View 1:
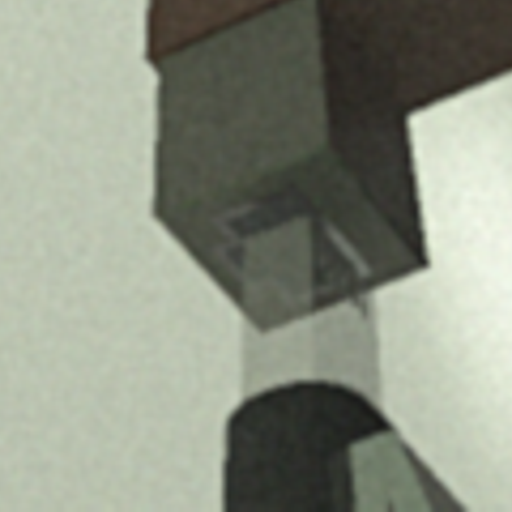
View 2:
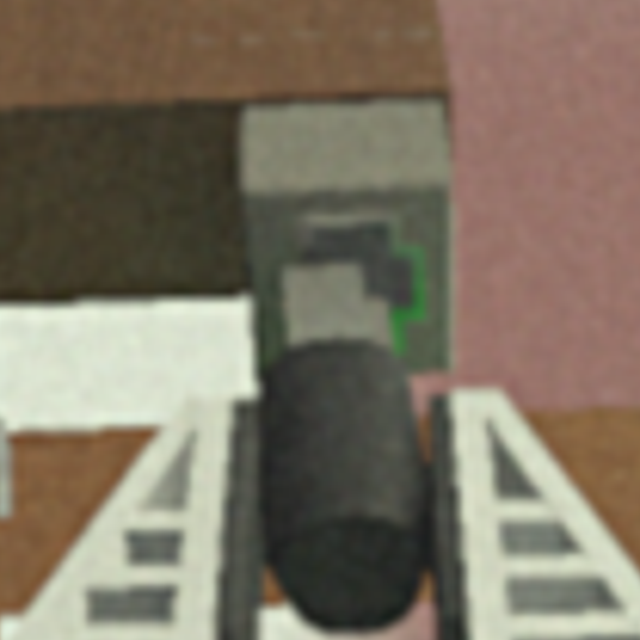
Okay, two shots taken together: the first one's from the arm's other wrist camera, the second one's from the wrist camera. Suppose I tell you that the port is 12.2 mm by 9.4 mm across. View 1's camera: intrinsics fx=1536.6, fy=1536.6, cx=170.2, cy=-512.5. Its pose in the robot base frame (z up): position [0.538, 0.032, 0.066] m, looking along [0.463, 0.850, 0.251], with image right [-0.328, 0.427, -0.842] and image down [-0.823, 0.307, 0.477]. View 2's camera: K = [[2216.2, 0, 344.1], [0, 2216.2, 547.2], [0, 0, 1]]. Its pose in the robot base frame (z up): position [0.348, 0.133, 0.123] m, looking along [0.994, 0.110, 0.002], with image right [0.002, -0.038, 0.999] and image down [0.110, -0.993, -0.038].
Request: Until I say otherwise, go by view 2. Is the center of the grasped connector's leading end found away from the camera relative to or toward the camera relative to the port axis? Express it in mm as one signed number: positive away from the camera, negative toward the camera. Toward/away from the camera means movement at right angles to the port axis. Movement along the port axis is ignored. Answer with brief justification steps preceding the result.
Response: View 2: leading end at (323, 324), port at (351, 285)
View 1: leading end at (310, 264), port at (292, 245)
Let g be the gap along the axis, d the offset away from view 2's camera, and s the offset to the right in view 2
s ≈ -2.6 mm
In view 2 it looks 3.3 mm out along the axis: 0.45 g + 0.89 d + 0.01 s = 3.3
In view 1 it looks 1.5 mm out along the axis: 0.79 g - 0.54 d + 0.3 s = 1.5
Solving: g = 4.0 mm, d = 1.7 mm
=> +1.7
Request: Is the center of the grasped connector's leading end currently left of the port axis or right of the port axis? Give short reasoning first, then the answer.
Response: Leading end at (323, 324), port at (351, 285)
Gap along the axis ≈ 4.1 mm
Pushed straight in, it lands at (322, 303)
Its miss has a component of 29.2 px left
Scale that way ≈ 11.17 px/mm
Offset = 29.2 / 11.17 = 2.6 mm
=> Left
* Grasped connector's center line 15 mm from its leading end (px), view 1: (314, 433)
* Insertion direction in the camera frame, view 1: [0.02, -0.44, 0.90]
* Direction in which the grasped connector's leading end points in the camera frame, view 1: [0.06, -0.45, 0.89]
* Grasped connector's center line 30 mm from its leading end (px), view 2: (345, 508)
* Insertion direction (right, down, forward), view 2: [-0.02, -0.55, 0.83]
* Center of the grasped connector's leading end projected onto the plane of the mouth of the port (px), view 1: (308, 224)
